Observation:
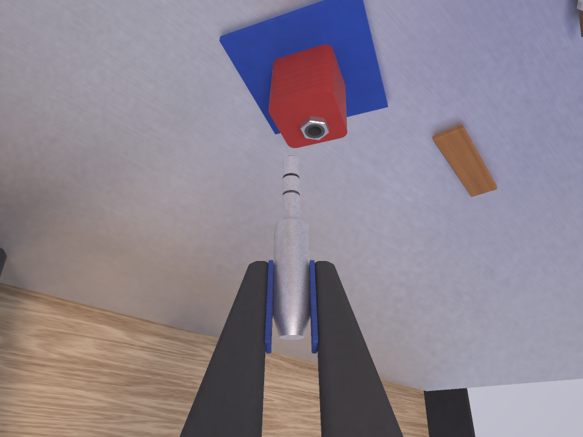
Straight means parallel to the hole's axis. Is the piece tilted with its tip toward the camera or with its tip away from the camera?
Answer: It's tilted 4° with its tip toward the camera.

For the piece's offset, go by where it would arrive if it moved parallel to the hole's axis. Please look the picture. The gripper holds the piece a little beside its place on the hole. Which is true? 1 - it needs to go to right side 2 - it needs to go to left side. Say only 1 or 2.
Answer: 1

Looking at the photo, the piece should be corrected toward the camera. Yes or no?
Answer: No

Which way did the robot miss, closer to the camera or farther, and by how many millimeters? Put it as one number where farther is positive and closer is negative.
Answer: -18 mm

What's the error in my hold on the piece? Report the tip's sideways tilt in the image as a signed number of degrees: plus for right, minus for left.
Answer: -3°

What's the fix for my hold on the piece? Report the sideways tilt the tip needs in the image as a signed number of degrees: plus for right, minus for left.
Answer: 3°
